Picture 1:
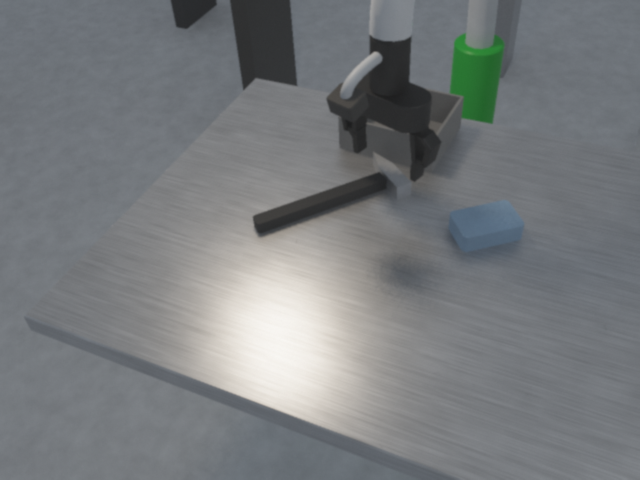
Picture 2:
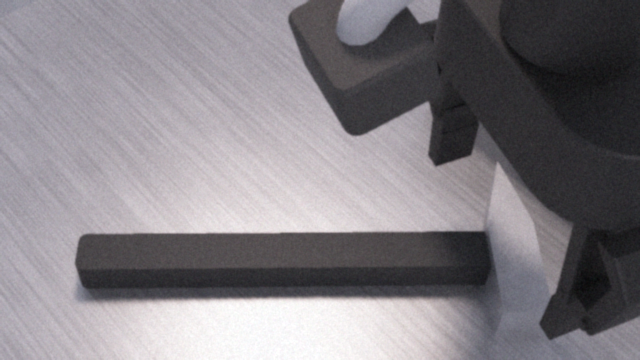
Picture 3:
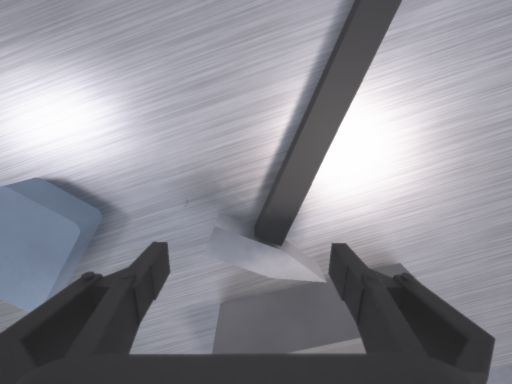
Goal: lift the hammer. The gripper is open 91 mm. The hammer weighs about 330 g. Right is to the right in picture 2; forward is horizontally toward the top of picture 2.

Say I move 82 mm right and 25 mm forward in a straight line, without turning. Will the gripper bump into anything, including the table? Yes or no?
Yes
